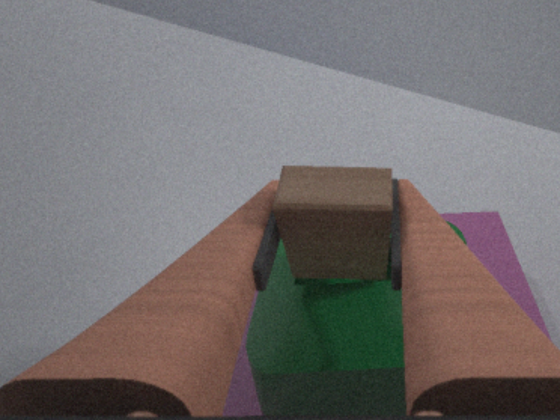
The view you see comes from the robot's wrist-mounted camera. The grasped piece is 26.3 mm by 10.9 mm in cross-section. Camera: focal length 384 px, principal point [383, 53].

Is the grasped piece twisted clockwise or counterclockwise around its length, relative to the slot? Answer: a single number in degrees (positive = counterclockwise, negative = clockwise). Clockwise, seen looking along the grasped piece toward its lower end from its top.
-3

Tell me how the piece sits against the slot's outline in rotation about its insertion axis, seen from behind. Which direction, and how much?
Clockwise, 3 degrees

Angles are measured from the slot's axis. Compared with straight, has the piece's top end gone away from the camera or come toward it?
Toward

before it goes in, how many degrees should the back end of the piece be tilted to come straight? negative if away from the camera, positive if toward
-17°

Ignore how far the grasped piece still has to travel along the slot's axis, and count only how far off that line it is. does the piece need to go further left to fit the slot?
no

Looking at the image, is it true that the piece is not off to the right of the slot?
Yes

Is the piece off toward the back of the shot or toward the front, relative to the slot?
Toward the front

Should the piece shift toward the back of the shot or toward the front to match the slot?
Toward the back
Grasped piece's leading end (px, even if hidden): [341, 259]
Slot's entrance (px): [347, 260]
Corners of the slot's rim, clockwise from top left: [301, 241], [394, 237], [398, 280], [293, 285]
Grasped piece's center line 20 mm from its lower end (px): [338, 227]
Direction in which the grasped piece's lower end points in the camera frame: [-0.03, 0.77, 0.64]
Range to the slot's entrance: 13.5 cm
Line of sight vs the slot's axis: 39 degrees
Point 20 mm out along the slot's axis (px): [344, 210]
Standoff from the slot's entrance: 4.0 mm
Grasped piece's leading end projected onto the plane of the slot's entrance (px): [342, 269]
